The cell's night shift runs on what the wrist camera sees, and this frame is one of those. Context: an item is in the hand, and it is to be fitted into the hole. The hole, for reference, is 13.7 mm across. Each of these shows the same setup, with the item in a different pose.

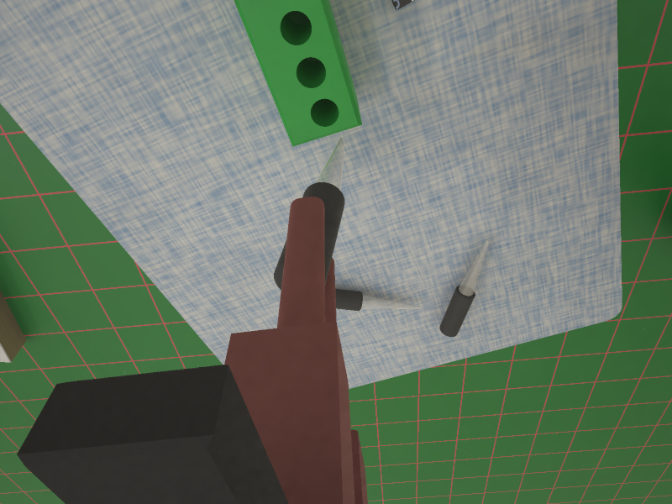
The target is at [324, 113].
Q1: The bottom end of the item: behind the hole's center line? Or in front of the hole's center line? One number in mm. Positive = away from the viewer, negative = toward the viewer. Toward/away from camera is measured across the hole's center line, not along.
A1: +3
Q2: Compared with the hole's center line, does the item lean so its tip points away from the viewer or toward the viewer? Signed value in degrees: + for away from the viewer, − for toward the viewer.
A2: -3
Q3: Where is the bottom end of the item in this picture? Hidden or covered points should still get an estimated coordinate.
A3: [342, 139]
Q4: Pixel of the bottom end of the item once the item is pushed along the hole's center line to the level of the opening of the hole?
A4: [340, 119]
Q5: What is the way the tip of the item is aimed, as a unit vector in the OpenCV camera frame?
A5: [0.15, -0.64, 0.76]

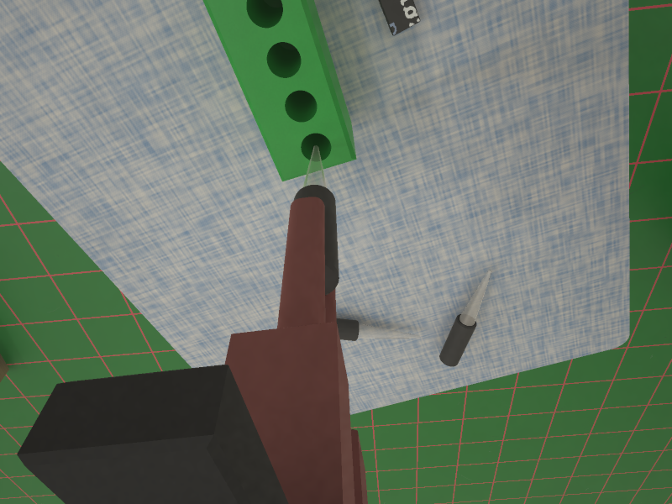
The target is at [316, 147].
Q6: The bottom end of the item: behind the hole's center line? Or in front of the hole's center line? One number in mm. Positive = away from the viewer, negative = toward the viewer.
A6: 0
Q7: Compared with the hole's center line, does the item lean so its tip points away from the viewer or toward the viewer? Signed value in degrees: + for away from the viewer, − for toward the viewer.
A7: 0
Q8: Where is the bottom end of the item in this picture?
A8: [316, 147]
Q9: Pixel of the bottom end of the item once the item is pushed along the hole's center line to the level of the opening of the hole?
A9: [316, 147]
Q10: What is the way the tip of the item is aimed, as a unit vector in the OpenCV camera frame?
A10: [-0.02, -0.60, 0.80]

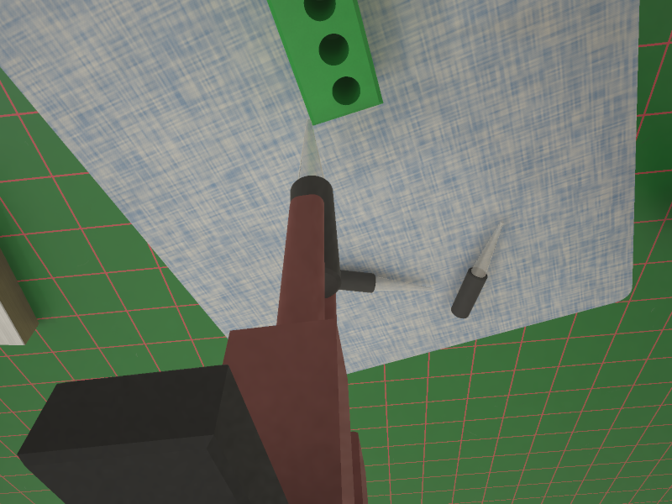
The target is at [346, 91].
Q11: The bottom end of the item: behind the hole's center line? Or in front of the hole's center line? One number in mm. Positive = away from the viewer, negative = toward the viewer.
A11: +2
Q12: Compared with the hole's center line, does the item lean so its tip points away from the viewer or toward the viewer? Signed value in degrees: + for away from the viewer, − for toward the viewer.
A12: -8
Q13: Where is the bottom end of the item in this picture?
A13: [308, 121]
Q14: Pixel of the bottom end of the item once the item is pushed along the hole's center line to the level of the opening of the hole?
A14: [309, 97]
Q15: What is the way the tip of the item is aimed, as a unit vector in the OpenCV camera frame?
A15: [-0.06, -0.72, 0.69]

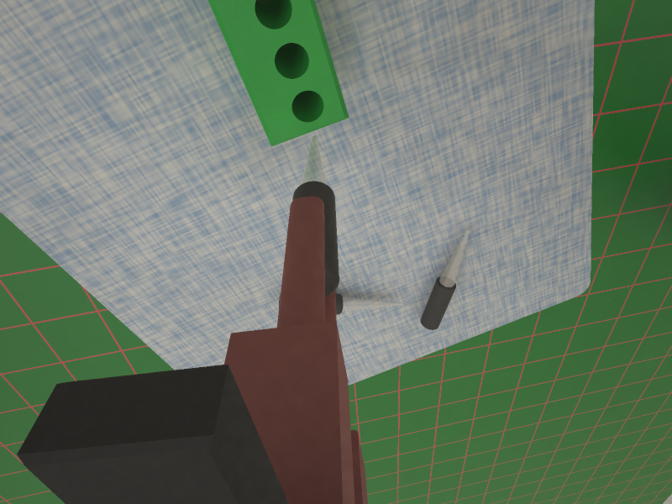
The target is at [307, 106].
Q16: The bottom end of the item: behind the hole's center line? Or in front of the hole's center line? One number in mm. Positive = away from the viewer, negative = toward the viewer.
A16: +14
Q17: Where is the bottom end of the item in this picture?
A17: [314, 137]
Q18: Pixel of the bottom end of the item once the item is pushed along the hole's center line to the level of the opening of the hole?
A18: [314, 137]
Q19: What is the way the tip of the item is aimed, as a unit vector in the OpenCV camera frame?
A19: [-0.03, -0.65, 0.76]

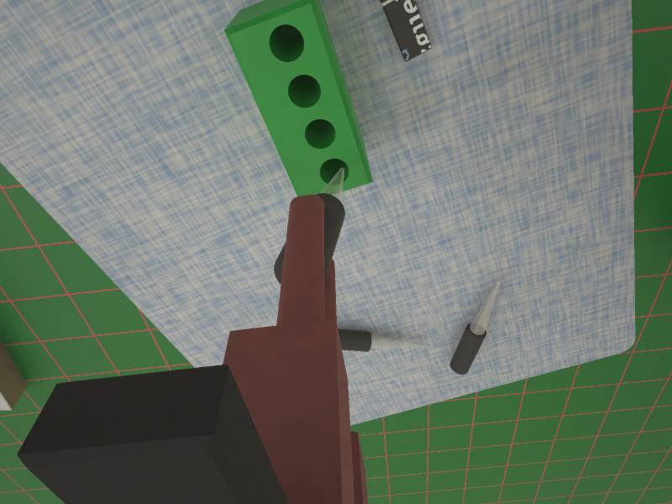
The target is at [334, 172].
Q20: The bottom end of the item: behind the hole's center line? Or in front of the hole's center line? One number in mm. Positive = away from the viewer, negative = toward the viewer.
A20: -2
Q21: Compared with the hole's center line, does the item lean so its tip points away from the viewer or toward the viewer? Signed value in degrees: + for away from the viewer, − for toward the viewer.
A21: +9
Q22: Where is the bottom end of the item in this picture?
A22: [342, 169]
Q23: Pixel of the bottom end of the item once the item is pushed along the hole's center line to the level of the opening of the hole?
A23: [342, 168]
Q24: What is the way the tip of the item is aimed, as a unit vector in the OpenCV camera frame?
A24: [0.15, -0.48, 0.86]

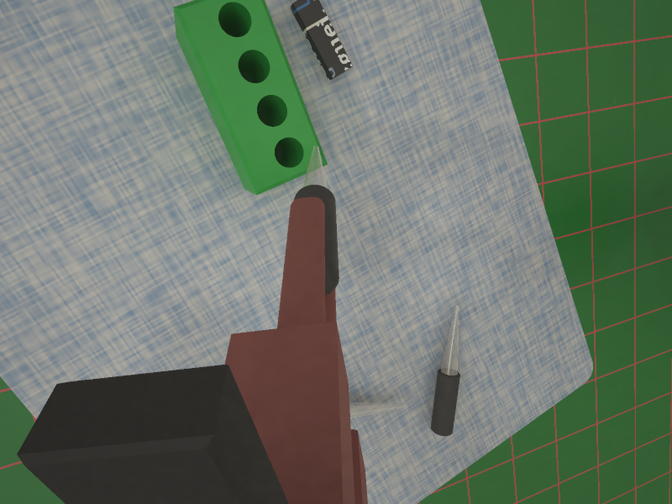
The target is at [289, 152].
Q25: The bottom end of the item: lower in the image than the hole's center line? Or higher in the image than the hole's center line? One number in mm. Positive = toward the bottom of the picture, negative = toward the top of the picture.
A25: -2
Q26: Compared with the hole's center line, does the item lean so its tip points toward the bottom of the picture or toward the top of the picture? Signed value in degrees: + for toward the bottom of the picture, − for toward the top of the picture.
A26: -26
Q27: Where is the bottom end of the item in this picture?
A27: [316, 147]
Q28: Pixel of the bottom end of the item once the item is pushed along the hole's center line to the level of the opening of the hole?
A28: [311, 148]
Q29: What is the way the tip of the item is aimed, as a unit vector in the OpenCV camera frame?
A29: [-0.02, -0.60, 0.80]

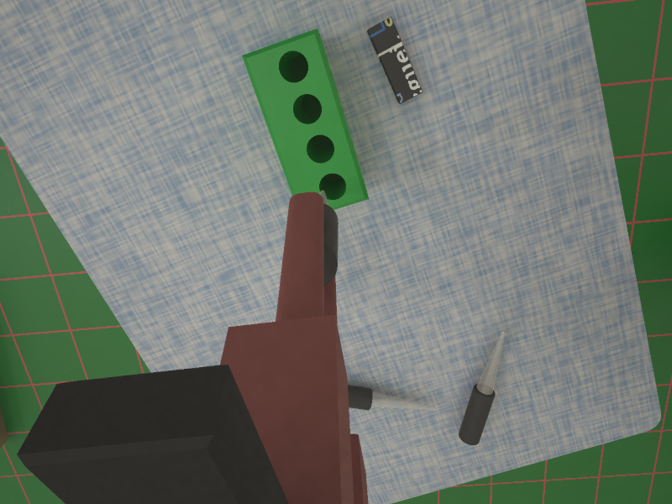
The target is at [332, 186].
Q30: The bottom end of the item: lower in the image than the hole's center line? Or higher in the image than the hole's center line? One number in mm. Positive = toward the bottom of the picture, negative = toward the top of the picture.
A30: 0
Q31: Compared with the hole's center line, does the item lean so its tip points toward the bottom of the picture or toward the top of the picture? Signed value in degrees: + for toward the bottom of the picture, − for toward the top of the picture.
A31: 0
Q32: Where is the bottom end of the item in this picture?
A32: [322, 192]
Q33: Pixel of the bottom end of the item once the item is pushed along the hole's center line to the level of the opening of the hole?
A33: [323, 186]
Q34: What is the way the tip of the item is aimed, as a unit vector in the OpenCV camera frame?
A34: [0.01, -0.35, 0.94]

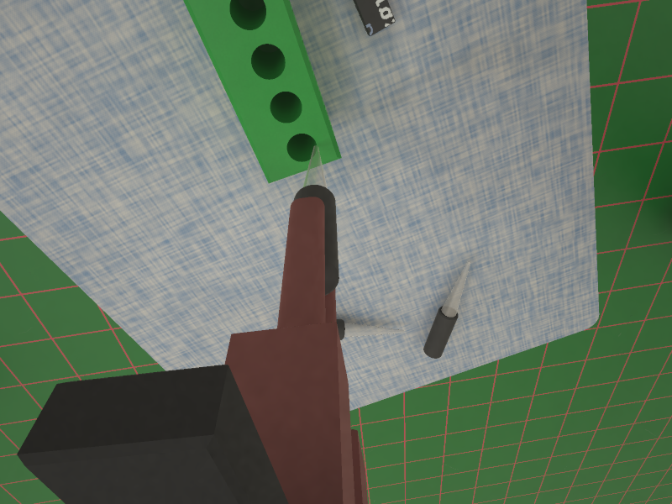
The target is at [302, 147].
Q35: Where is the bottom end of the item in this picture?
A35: [316, 147]
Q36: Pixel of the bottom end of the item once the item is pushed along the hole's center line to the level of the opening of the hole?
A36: [315, 145]
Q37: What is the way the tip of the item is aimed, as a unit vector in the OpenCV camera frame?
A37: [-0.02, -0.60, 0.80]
